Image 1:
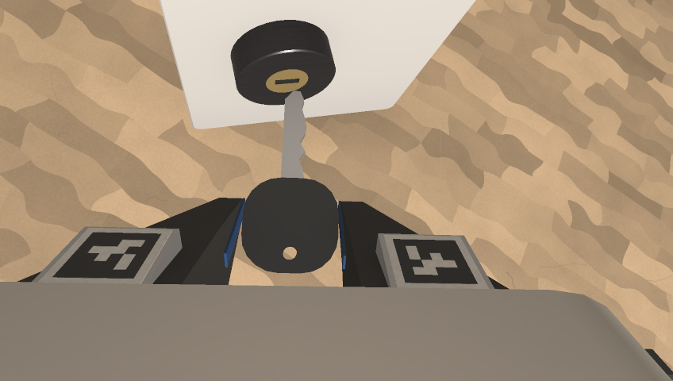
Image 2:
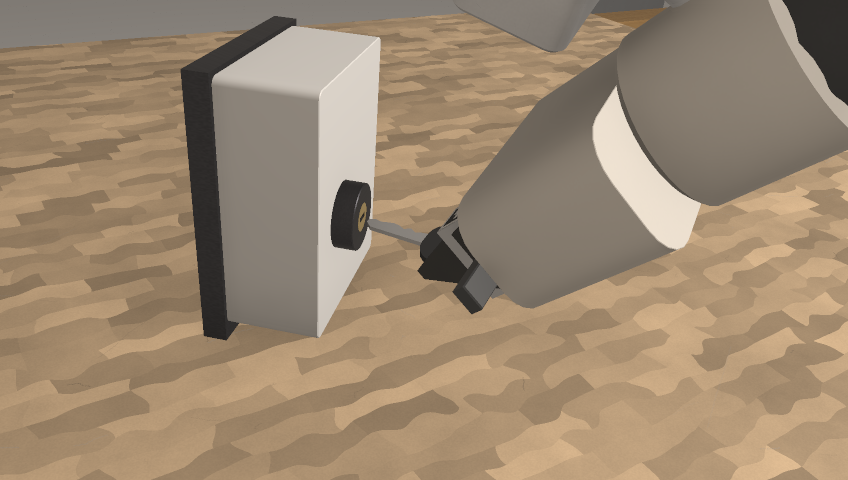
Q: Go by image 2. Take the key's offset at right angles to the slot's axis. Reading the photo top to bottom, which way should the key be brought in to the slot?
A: Toward the top
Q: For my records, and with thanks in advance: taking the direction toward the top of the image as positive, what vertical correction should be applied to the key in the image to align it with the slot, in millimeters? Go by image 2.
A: +2 mm
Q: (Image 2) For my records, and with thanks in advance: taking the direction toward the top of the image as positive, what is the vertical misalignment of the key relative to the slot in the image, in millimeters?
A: -2 mm
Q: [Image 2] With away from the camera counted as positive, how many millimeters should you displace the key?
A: -5 mm
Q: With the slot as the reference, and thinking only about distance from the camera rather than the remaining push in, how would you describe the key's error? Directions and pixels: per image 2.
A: Further from the camera than the target
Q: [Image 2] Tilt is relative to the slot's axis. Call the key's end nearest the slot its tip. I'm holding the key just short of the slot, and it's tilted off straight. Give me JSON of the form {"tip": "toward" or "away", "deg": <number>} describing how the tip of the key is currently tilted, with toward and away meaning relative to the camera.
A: {"tip": "away", "deg": 12}
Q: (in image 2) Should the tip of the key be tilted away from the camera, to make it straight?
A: No
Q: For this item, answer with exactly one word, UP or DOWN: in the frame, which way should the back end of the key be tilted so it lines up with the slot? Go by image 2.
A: UP
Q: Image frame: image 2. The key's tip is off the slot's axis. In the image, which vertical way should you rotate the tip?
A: Down
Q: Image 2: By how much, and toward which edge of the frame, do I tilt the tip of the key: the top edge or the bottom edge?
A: 7° toward the bottom edge
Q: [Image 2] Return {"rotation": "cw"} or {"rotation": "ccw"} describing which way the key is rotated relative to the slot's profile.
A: {"rotation": "ccw"}
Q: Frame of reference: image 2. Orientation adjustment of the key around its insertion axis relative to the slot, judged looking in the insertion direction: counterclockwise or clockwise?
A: clockwise
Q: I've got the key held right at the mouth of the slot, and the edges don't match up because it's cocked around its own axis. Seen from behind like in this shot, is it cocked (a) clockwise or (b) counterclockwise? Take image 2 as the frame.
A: b
